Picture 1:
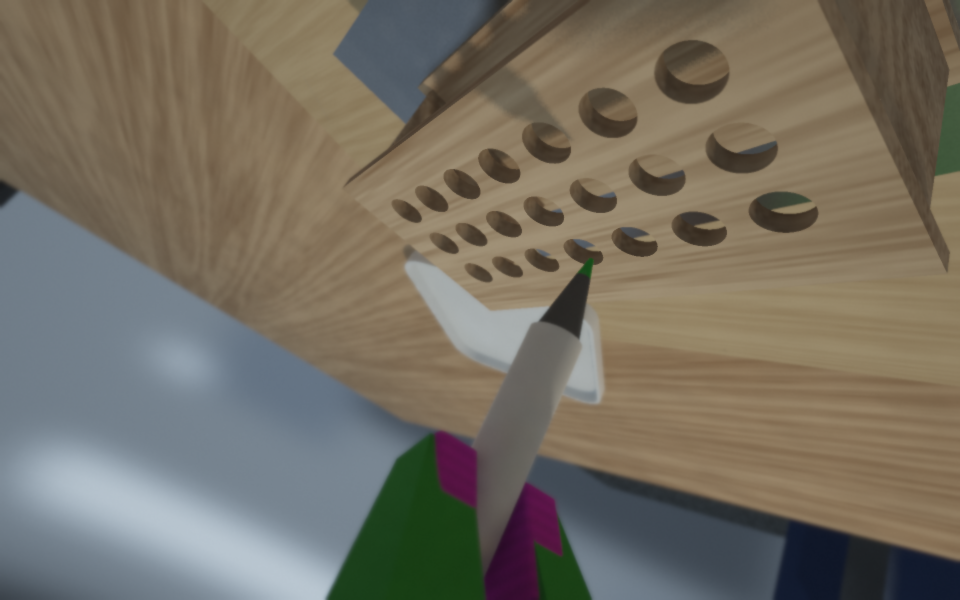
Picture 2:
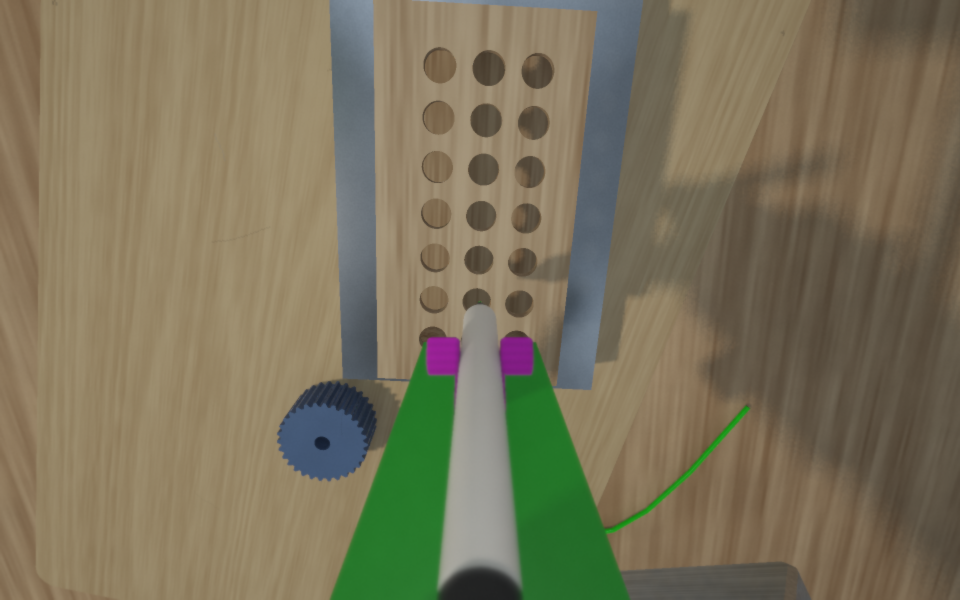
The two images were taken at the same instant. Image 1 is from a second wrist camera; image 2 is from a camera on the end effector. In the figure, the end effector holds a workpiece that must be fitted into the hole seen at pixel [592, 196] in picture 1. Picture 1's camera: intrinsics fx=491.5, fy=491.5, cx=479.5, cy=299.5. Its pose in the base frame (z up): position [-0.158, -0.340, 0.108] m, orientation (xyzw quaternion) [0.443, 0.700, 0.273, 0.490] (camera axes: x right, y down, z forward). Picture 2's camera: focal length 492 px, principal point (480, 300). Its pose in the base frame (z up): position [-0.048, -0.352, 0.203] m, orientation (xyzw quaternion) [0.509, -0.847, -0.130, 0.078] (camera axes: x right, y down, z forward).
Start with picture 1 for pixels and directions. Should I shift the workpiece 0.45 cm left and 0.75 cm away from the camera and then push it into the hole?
Yes. It's already straight, so go ahead.
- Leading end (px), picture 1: (591, 259)
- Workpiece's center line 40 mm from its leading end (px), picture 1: (484, 492)
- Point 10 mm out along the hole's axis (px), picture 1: (573, 235)
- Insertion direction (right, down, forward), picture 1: [0.44, -0.82, 0.37]
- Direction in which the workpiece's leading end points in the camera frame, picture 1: [0.44, -0.82, 0.37]
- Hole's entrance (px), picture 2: (478, 260)
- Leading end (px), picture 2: (480, 302)
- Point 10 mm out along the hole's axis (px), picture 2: (478, 267)
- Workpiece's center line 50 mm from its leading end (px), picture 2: (480, 379)
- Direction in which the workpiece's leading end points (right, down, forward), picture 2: [0.00, -0.30, 0.95]
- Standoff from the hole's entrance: 1.77 cm
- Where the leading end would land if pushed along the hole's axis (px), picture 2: (480, 286)
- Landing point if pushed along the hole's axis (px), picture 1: (627, 181)
